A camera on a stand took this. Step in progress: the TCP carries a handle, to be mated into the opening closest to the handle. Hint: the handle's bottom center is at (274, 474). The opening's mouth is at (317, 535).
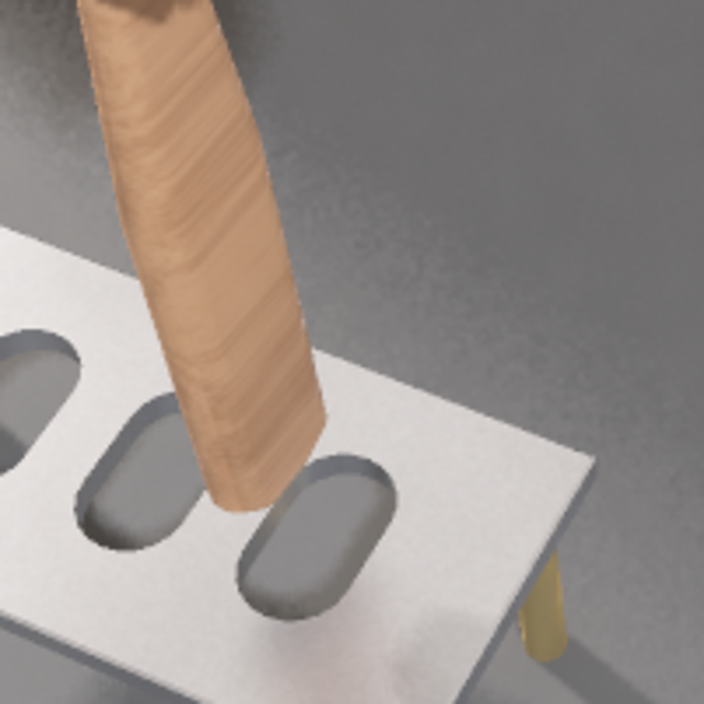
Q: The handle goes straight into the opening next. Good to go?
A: No. Roll the handle 5° counterclockwise, as seen from its back end. Move the handle 2.5 mm right. Then guide it straight in.

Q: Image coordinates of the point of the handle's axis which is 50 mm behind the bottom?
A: (181, 141)

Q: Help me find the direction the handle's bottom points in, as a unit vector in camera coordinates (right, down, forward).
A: [-0.01, 0.60, 0.80]

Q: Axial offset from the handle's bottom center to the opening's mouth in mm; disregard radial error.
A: 11.3 mm

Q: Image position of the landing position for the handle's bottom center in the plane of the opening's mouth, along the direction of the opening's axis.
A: (291, 534)

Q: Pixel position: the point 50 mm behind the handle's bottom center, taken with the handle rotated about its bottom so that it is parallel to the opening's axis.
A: (180, 141)
